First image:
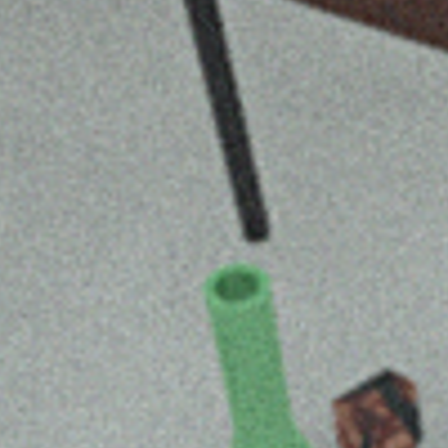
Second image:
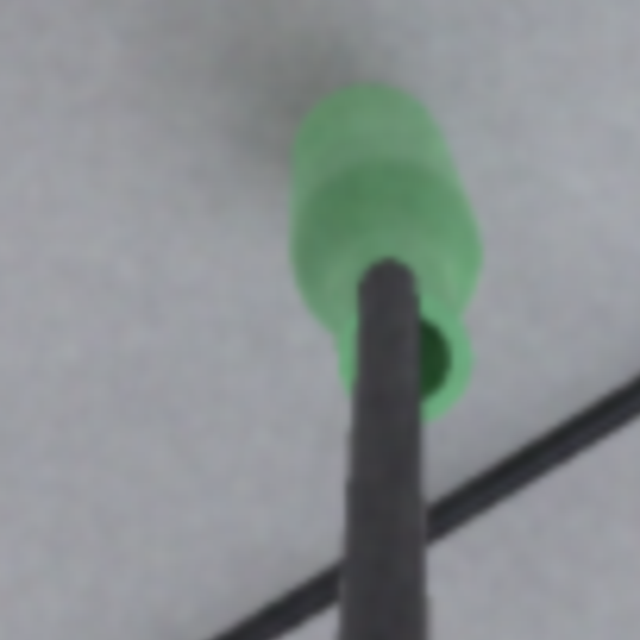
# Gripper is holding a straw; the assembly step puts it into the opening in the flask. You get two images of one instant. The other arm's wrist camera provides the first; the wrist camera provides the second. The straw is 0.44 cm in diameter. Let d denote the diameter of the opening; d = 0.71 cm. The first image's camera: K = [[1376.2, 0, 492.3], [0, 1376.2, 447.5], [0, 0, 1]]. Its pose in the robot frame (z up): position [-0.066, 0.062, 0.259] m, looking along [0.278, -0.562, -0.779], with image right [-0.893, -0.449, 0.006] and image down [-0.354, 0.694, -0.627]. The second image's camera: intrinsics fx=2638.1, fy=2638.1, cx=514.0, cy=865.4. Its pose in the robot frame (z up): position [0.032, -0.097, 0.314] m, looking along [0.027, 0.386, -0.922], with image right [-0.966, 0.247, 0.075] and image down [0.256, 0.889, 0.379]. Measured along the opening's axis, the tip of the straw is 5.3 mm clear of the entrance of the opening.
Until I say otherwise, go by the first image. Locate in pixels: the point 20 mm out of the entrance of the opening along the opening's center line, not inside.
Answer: [217, 184]
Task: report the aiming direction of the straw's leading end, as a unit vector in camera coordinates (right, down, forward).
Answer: [0.05, 0.62, 0.78]
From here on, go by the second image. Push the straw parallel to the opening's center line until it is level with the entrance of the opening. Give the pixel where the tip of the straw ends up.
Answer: [386, 275]
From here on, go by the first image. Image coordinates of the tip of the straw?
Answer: [257, 234]
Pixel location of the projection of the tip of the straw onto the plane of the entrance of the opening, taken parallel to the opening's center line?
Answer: [261, 260]
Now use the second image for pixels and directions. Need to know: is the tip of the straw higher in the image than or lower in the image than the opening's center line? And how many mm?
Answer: Higher, 6.4 mm
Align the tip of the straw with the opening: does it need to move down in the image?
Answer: Yes
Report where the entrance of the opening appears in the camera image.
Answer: [405, 359]
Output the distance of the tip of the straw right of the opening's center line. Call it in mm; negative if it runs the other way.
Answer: -1.3
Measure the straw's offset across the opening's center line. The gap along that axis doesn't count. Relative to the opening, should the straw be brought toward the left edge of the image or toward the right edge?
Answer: It should be brought toward the right edge.
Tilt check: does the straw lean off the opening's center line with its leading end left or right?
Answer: Right
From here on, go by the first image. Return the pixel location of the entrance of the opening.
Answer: [236, 286]
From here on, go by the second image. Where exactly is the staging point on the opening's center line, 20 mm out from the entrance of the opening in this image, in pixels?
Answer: [415, 417]
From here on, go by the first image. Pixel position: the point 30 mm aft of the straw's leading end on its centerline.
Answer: [217, 69]
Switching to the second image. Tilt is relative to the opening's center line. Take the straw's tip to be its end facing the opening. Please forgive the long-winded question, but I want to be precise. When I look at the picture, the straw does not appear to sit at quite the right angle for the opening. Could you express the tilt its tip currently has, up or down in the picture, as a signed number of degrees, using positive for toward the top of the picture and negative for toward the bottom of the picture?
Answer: +2°
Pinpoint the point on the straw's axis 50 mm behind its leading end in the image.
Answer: [385, 480]
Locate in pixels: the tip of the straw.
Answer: [388, 287]
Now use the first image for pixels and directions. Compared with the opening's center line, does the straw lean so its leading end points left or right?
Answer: Right
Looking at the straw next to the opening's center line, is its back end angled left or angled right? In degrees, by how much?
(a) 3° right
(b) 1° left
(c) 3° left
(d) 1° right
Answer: c
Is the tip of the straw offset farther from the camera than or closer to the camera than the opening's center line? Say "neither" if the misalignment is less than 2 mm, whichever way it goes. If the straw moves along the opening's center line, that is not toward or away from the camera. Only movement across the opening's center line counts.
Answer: Farther
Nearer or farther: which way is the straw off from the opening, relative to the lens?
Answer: Farther
